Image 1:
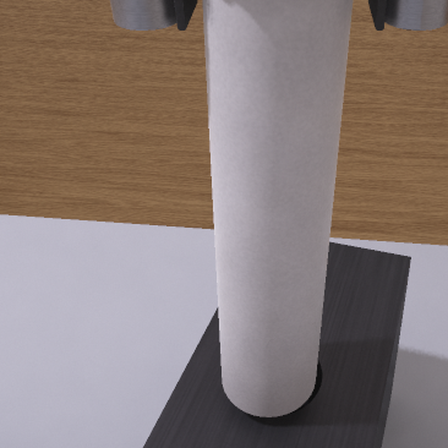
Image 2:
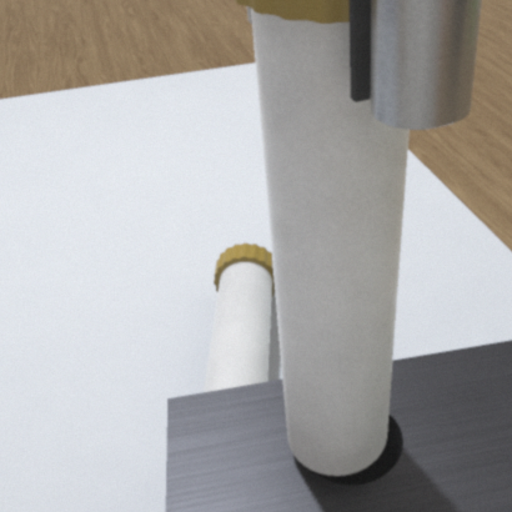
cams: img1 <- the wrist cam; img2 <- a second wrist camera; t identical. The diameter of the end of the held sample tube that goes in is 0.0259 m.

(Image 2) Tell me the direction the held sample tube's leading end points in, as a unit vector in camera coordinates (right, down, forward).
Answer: [-0.02, 0.78, 0.62]
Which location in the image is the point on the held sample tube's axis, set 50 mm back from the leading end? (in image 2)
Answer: (336, 291)
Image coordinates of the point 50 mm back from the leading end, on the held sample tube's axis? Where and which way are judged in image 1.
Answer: (272, 241)
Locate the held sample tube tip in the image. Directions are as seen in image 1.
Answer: (269, 377)
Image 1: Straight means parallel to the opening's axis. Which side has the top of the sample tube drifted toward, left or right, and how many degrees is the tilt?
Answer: Right, 3°
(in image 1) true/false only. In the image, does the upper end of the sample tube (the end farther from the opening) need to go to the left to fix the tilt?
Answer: true
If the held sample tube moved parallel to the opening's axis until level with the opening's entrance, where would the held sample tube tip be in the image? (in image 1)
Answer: (269, 385)
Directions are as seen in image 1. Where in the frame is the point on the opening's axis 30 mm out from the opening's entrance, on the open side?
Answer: (272, 301)
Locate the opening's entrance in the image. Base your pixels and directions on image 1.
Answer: (275, 374)
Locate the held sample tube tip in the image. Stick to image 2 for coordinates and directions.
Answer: (337, 433)
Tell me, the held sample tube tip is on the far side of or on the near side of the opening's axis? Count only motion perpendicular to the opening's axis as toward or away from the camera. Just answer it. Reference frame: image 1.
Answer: Near side
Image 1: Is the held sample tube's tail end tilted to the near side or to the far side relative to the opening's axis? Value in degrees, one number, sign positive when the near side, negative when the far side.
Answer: 0
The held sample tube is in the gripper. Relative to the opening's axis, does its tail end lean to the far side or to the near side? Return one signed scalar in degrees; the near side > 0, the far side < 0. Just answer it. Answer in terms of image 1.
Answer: 0
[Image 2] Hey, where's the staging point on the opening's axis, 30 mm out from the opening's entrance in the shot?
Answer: (351, 360)
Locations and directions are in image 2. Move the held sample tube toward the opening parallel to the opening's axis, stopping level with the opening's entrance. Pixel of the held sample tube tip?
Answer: (337, 441)
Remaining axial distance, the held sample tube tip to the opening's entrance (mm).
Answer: 3.4 mm
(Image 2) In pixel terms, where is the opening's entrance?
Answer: (352, 440)
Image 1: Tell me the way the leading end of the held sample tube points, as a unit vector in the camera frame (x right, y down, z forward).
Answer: [-0.05, 0.81, 0.59]
